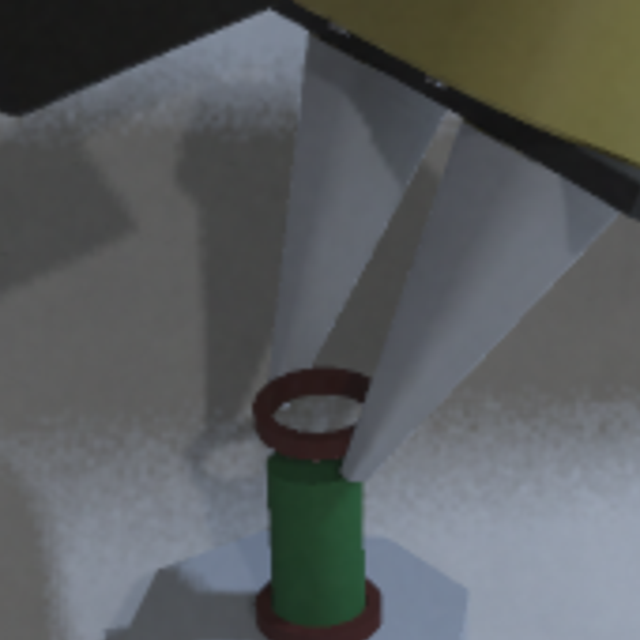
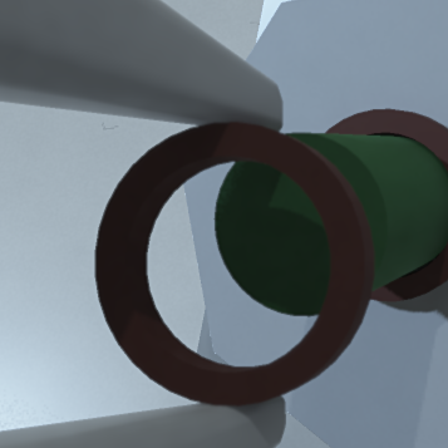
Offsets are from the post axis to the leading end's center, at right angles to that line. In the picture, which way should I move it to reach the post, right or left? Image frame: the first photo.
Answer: left
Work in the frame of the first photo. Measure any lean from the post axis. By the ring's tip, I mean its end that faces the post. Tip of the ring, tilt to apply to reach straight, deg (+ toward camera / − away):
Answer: 8.2°
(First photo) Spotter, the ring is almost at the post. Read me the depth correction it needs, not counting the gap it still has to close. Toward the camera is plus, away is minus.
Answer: +4.5 mm
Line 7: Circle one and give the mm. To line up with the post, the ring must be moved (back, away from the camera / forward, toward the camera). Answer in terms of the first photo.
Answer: Forward, toward the camera, 4.5 mm
